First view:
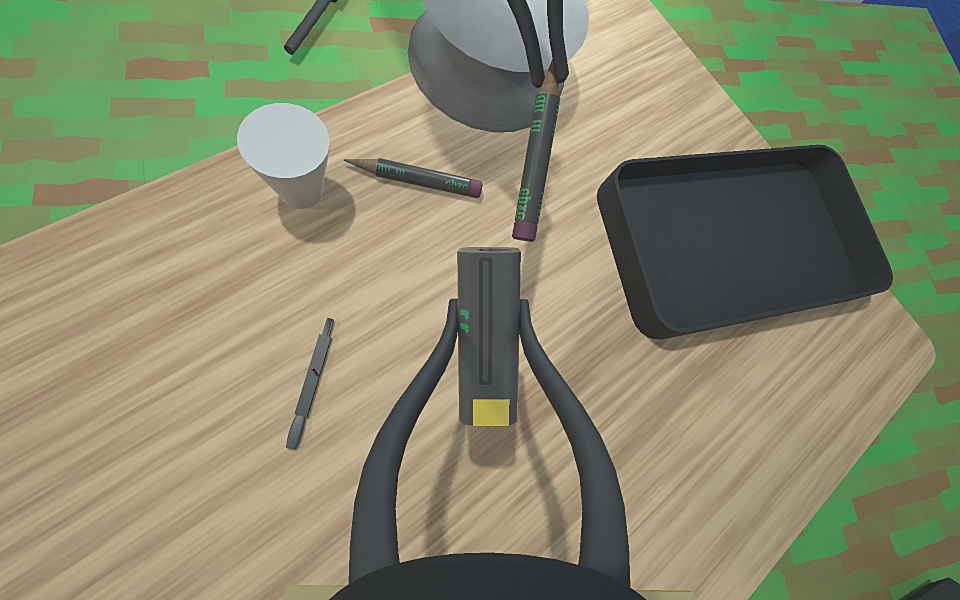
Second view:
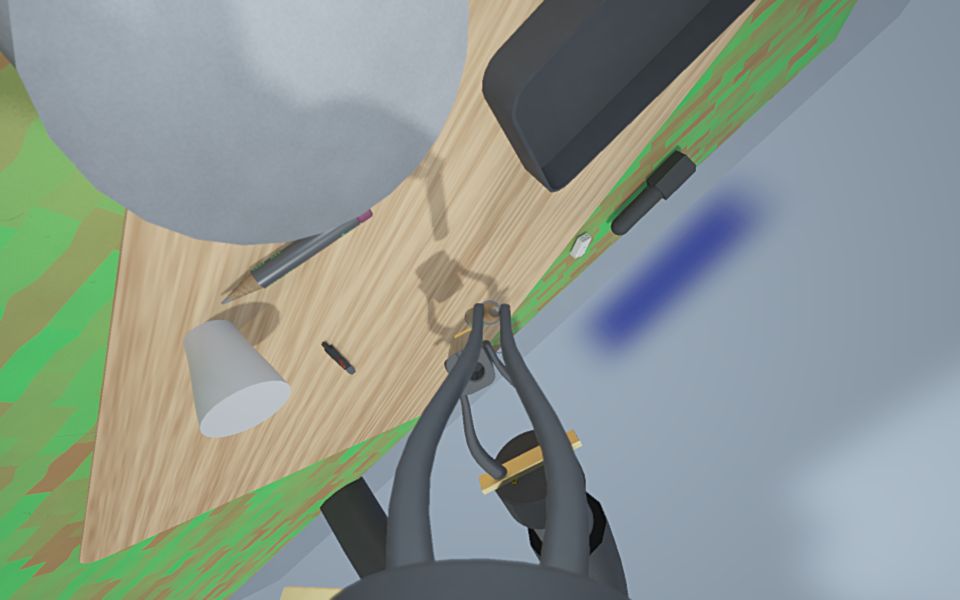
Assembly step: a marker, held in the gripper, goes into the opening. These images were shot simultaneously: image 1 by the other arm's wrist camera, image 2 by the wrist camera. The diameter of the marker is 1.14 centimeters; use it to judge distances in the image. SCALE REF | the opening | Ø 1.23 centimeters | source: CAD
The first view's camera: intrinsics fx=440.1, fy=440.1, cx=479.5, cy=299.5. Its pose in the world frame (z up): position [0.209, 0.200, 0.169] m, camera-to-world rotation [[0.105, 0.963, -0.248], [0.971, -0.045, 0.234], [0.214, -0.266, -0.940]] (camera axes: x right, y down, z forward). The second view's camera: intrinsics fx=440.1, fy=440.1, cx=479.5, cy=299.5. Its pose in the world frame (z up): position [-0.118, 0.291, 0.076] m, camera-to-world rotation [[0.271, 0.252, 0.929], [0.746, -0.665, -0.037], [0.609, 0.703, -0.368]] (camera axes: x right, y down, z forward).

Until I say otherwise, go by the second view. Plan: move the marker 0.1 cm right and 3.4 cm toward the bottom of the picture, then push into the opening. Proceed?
No. Swing the marker's rear end 6° left and 9° toward the bottom of the picture, pivoting on its leading end. Then make that move, and guide it straight in.
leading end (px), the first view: (523, 240)
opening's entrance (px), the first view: (493, 249)
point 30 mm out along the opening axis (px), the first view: (493, 174)
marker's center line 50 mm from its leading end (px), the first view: (541, 134)
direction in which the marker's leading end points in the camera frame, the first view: [-0.17, 0.98, 0.10]
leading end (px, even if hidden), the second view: (473, 317)
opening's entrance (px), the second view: (474, 371)
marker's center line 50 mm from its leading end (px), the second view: (484, 313)
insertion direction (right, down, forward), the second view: [-0.03, -0.09, 1.00]
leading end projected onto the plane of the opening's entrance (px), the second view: (473, 317)
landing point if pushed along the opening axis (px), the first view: (523, 244)
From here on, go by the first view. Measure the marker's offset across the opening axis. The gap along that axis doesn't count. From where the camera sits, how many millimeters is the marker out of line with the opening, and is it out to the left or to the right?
13 mm, to the right
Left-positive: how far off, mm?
-13 mm
